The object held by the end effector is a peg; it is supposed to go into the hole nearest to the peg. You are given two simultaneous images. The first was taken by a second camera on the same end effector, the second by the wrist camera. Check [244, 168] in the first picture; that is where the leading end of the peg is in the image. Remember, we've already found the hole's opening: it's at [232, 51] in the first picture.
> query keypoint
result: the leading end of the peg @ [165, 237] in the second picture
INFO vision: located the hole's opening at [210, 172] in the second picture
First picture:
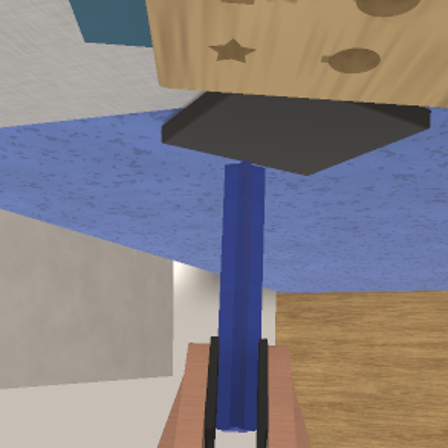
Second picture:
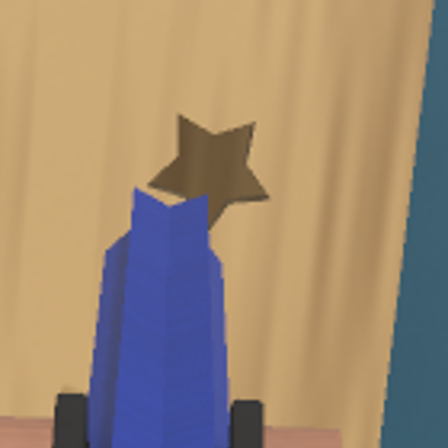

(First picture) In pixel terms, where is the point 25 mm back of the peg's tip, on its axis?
[241, 271]
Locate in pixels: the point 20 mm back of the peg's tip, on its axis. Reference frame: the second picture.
[163, 322]
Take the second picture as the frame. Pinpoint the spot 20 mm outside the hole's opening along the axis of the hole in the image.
[210, 176]
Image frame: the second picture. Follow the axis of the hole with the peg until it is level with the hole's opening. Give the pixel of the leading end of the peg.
[172, 222]
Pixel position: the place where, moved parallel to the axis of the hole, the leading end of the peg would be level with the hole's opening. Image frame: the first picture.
[246, 41]
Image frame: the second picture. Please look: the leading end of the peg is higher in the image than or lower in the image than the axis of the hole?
lower
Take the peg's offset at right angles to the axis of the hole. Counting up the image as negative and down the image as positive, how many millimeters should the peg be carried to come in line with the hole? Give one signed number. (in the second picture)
-4.6 mm
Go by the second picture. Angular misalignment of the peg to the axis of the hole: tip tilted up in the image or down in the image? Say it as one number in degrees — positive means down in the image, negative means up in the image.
-14
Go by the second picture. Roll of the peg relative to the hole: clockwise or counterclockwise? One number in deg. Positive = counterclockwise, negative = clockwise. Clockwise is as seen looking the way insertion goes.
0
